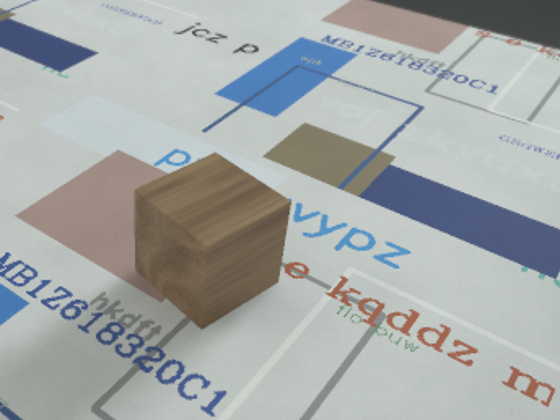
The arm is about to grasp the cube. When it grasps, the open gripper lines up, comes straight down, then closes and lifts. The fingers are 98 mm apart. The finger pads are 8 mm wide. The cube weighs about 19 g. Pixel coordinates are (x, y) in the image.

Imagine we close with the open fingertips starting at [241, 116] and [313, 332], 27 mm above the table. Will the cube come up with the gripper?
No.
